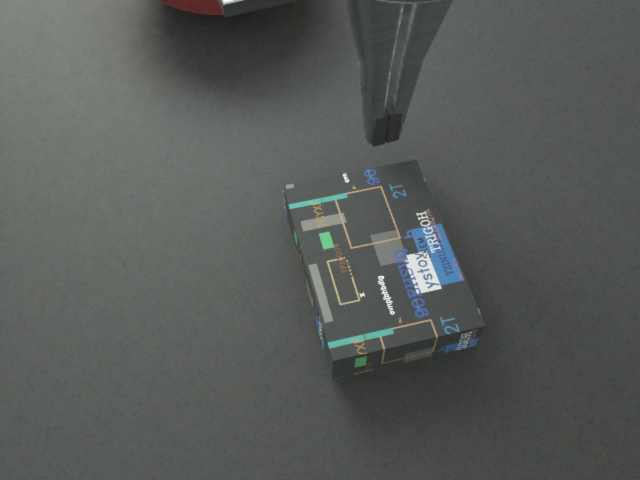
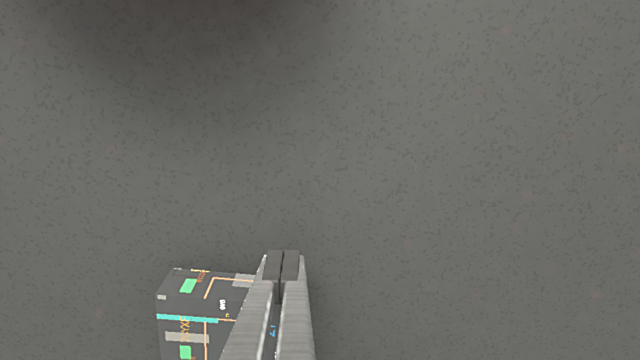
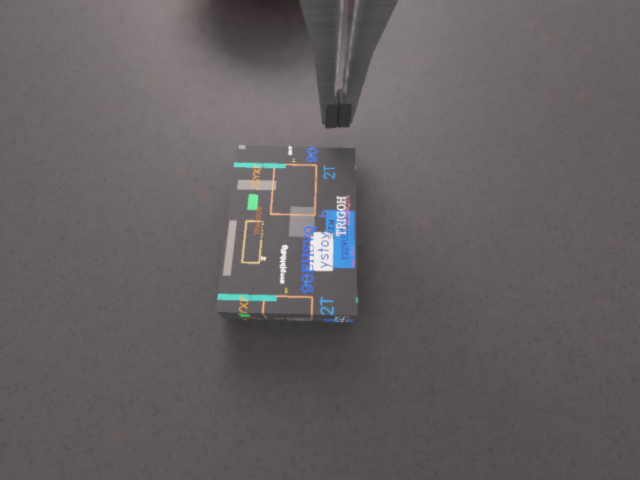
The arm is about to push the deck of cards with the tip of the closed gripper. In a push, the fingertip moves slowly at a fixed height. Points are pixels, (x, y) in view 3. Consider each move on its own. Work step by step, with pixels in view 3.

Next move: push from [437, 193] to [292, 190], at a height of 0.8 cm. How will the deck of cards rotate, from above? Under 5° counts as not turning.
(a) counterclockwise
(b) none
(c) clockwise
Center of mass: [292, 229]
Looking along the push, its line passes 2.2 cm right of the center of mass.
Pushing on the right turns it counterclockwise.
Answer: a

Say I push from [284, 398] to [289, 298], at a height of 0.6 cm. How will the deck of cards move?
Center of mass: [292, 229]
The line of the push goes through the center of mass.
That leaves almost no lever to turn it.
Answer: It slides along with almost no turn.

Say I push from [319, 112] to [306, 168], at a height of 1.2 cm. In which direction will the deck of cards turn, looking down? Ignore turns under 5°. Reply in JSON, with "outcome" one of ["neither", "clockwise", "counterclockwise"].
Center of mass: [292, 229]
The line of the push goes through the center of mass.
That leaves almost no lever to turn it.
Answer: {"outcome": "neither"}

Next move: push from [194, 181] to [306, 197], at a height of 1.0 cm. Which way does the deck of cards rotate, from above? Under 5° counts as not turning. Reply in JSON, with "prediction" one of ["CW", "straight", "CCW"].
Center of mass: [292, 229]
Looking along the push, its line passes 1.7 cm left of the center of mass.
Pushing on the left turns it clockwise.
Answer: {"prediction": "CW"}

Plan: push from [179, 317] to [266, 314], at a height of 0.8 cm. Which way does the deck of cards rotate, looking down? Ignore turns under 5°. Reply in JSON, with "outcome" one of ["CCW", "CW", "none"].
Center of mass: [292, 229]
Looking along the push, its line passes 4.0 cm right of the center of mass.
Pushing on the right turns it counterclockwise.
Answer: {"outcome": "CCW"}
